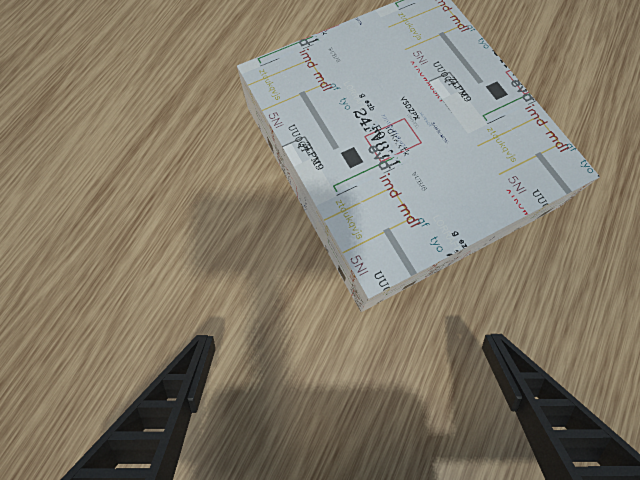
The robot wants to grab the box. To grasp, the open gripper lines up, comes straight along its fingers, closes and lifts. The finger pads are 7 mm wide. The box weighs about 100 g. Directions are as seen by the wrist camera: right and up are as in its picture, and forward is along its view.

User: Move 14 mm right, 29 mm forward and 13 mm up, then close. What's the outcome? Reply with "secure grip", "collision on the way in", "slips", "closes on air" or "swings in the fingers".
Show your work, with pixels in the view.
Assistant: Open fingertips: [264, 294] and [487, 293]
Their height above the table: 9 mm
Way in: clear.
The fingers overlap it by 10 mm from their tips.
They meet a corner or a slope.
That's too steep for friction to hold.
Answer: slips
